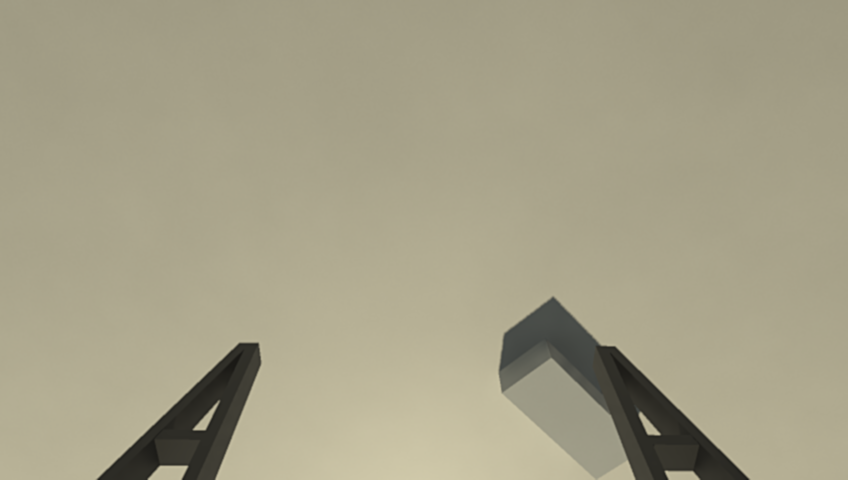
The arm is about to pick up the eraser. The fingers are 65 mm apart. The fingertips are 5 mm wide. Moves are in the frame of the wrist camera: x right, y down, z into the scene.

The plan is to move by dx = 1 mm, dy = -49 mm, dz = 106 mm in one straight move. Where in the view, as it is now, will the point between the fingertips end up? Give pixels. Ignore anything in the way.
(428, 167)

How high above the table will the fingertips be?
-27 mm

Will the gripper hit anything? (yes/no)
yes
